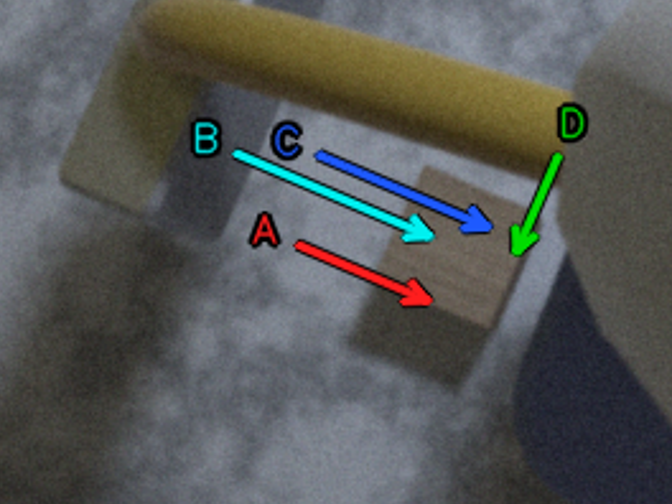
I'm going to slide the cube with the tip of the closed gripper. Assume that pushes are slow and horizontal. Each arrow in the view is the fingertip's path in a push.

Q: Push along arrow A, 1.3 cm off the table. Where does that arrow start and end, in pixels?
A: From (299, 245) to (426, 300)

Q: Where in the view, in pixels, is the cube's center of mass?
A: (461, 250)

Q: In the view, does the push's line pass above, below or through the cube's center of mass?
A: Below it

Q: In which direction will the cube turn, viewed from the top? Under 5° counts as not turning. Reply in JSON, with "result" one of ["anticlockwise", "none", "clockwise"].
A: {"result": "anticlockwise"}
